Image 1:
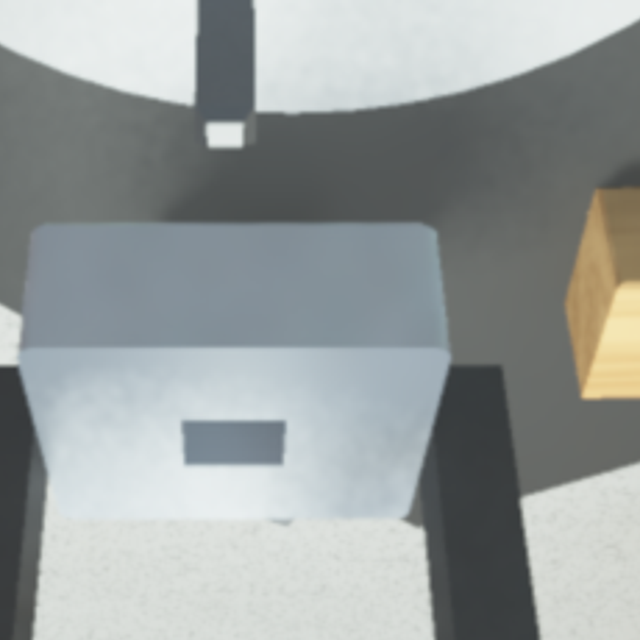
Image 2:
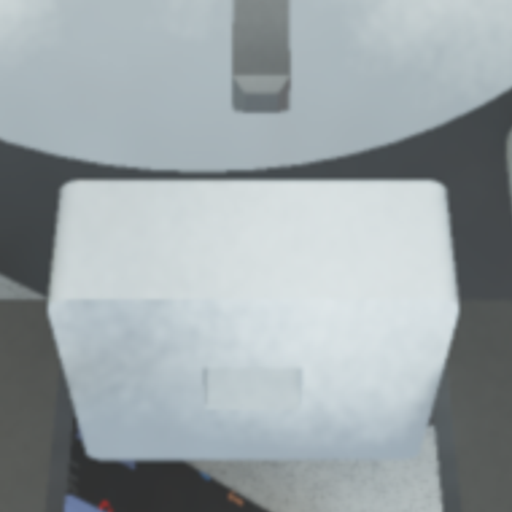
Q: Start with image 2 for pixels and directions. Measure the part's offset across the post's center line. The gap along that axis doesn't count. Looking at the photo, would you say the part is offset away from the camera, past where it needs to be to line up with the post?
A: No
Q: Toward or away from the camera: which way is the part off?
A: Toward the camera
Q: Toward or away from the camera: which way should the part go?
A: Away from the camera
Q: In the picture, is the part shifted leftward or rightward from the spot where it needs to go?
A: It's shifted leftward.
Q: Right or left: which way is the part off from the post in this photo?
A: It's off to the left.
